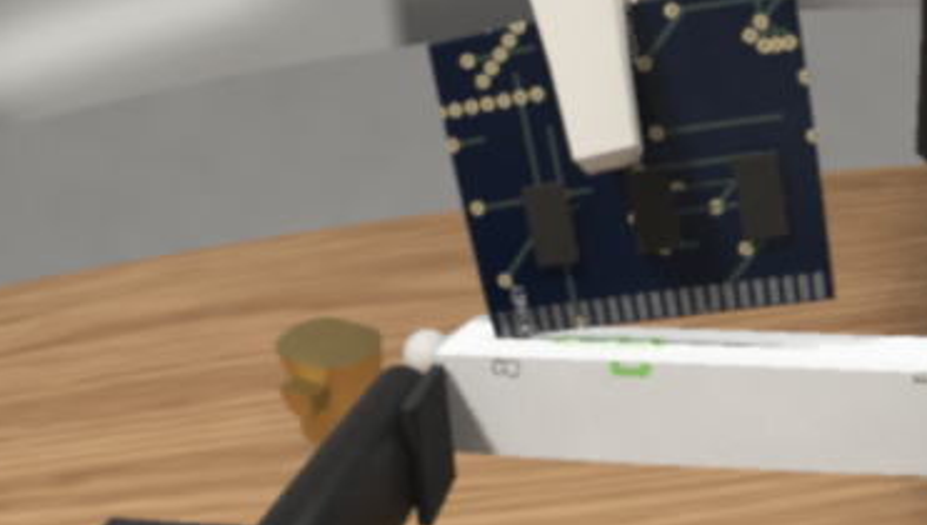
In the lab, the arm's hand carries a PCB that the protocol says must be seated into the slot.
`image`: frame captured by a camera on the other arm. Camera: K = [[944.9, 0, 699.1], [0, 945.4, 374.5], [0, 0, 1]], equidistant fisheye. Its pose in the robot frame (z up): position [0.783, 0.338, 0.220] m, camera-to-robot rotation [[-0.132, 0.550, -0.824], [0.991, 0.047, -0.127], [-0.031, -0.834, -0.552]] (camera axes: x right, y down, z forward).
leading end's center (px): (660, 318)
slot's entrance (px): (643, 341)
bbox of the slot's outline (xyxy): [476, 334, 817, 349]
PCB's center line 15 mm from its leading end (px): (640, 212)
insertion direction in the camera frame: [-0.01, 0.95, 0.30]
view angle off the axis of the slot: 74 degrees
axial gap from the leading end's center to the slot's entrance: 3.9 mm
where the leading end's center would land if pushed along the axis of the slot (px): (660, 345)
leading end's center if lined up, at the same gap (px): (643, 314)

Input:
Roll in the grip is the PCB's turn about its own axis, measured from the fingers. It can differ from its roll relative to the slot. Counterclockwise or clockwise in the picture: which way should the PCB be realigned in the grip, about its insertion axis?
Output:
counterclockwise

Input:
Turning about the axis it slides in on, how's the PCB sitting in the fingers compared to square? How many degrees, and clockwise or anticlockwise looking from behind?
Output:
3 degrees clockwise

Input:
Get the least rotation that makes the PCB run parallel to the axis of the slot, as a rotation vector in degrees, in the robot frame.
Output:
[-8, -7, -2]

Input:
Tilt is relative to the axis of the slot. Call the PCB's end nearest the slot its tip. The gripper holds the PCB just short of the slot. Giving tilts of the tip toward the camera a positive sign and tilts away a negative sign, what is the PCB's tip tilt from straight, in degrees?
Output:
-5°

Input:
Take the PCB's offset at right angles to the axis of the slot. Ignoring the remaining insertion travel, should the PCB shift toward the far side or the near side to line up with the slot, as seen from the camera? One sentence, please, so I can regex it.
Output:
It should shift toward the far side.

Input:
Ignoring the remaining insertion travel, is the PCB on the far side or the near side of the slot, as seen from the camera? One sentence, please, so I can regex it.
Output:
It is on the near side.

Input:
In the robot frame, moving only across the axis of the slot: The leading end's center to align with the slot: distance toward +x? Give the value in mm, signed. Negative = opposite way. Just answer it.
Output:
-1.6

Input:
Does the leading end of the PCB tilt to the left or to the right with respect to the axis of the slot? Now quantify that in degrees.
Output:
10 degrees right

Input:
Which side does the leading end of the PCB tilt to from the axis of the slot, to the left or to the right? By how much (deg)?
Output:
10 degrees right
